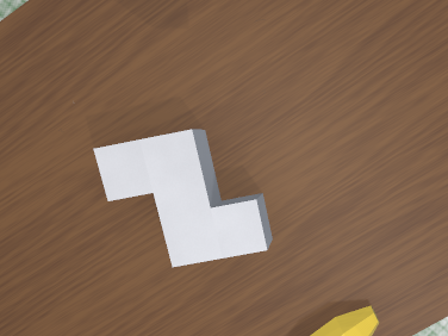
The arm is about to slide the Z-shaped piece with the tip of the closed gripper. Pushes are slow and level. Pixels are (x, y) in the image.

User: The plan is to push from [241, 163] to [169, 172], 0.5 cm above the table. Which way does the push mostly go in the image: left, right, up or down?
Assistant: left

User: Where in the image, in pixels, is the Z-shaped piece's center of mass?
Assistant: [189, 197]

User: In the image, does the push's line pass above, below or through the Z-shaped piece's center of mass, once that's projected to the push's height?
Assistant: Above it

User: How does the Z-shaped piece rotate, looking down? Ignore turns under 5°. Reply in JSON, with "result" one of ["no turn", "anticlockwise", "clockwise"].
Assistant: {"result": "anticlockwise"}
